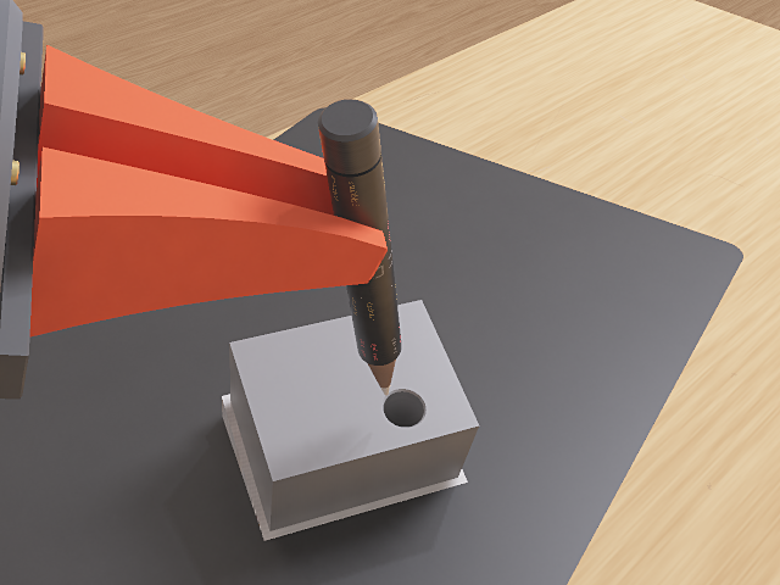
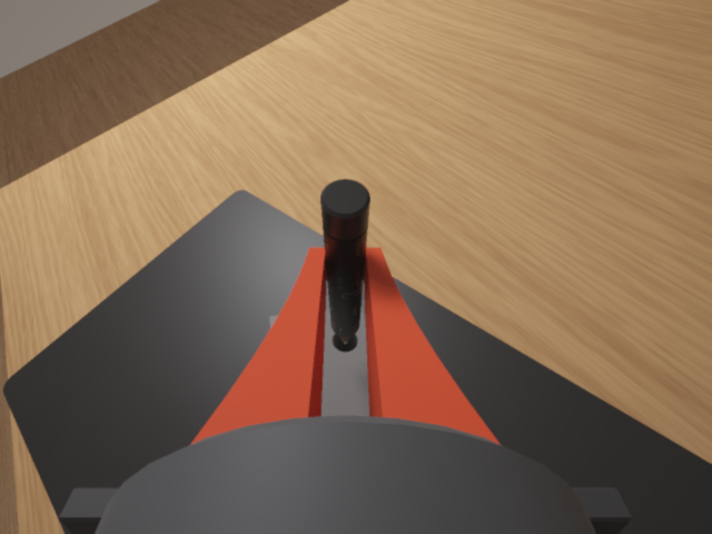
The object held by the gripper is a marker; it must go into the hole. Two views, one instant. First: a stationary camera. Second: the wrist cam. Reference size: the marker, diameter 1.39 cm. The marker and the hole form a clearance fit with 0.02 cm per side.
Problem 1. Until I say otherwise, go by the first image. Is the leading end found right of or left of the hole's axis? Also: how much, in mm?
7.1 mm left
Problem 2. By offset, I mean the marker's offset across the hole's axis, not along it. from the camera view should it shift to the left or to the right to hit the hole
to the right
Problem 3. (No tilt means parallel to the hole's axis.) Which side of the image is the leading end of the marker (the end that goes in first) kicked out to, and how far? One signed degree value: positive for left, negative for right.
-11°
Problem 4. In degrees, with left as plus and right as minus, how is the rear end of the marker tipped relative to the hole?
+11°
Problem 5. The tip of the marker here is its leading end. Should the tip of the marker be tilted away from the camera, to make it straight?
No
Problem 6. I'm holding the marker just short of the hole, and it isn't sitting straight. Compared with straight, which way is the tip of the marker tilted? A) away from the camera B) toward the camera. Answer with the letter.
A
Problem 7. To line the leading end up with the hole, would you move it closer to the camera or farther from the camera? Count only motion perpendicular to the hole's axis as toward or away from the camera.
farther
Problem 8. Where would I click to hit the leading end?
(386, 393)
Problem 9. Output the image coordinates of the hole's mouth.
(403, 408)
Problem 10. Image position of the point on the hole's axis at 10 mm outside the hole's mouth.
(407, 393)
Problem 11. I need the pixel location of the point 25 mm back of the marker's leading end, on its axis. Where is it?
(380, 354)
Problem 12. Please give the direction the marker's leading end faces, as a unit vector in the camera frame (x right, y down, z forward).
[0.07, 0.59, 0.81]
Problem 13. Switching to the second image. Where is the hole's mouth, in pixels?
(345, 340)
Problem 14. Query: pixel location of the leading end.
(345, 342)
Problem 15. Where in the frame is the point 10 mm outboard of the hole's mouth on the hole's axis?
(345, 331)
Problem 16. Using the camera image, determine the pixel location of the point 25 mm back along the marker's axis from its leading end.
(345, 326)
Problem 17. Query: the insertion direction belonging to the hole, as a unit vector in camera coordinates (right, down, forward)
[-0.02, 0.64, 0.77]
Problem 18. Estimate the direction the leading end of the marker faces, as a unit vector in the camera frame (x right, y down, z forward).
[0.00, 0.48, 0.88]
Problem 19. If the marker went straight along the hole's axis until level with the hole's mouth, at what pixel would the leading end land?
(345, 352)
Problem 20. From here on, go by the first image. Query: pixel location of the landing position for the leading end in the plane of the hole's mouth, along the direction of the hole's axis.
(382, 409)
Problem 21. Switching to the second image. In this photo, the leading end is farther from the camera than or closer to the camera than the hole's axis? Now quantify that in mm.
7.6 mm closer
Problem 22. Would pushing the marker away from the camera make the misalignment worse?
No
